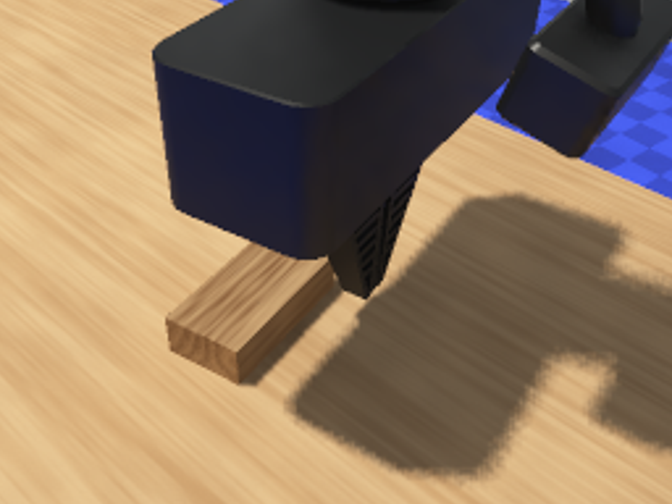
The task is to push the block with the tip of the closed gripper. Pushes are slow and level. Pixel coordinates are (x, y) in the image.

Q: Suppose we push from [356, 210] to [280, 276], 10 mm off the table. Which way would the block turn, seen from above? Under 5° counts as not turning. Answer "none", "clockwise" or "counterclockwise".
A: none
